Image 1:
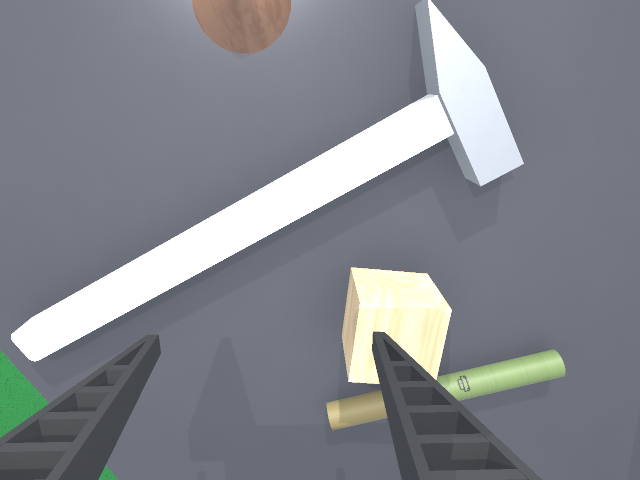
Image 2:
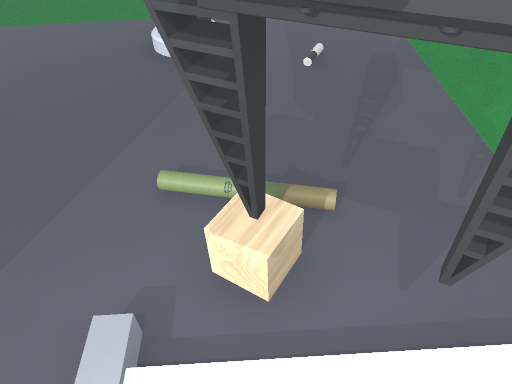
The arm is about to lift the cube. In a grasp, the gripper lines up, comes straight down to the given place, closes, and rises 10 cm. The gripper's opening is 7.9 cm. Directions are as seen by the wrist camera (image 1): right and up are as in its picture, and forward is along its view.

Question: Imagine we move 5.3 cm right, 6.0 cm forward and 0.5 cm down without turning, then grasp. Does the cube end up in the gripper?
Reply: Yes
